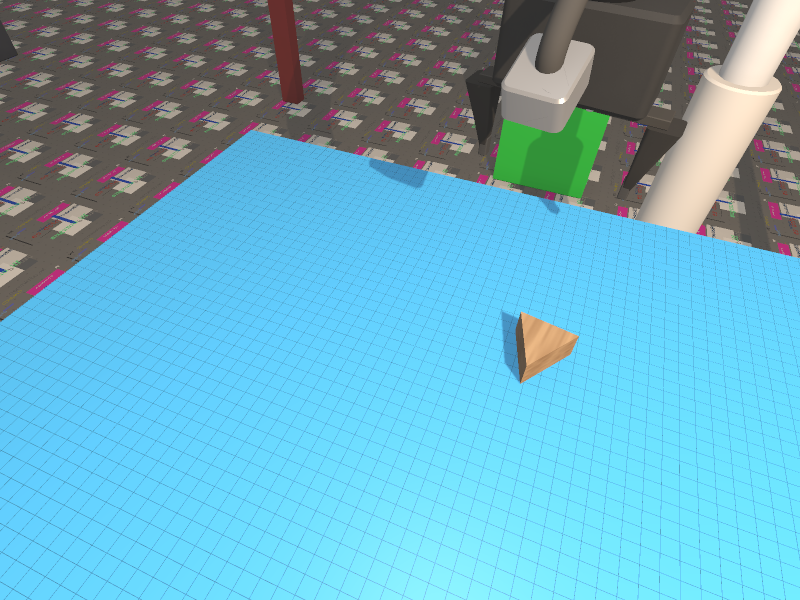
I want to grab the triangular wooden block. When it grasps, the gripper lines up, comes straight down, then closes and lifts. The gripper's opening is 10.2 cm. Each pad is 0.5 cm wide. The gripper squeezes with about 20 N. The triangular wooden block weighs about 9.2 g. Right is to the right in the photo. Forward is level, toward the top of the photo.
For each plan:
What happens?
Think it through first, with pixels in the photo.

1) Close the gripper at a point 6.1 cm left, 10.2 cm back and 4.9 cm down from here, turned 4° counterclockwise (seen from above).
Open fingertips: [407, 291] and [548, 346]
Their height above the table: 1.1 cm
Way in: a finger hits the triangular wooden block at [561, 338].
Answer: A finger hits the triangular wooden block on the way in.
